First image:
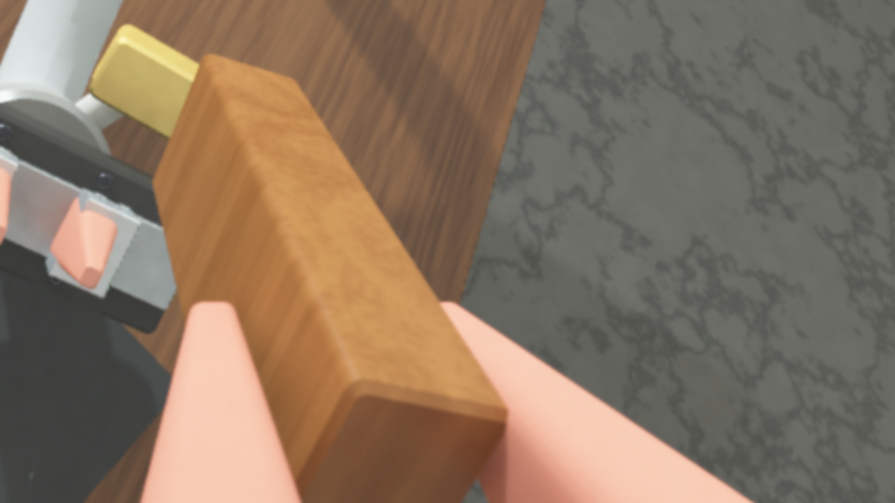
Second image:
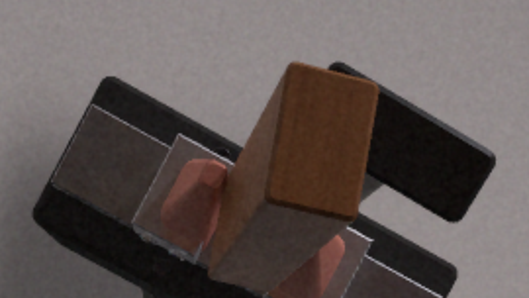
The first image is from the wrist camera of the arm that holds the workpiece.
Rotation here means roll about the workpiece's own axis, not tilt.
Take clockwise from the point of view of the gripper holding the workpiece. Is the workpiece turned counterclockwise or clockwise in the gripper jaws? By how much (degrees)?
clockwise, 17.5°
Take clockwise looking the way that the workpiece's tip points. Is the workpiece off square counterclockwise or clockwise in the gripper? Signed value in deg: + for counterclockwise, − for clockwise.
-17.5
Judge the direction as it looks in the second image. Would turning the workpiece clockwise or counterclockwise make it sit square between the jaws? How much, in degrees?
clockwise, 17.5°
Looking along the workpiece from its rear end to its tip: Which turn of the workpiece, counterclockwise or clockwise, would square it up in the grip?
counterclockwise
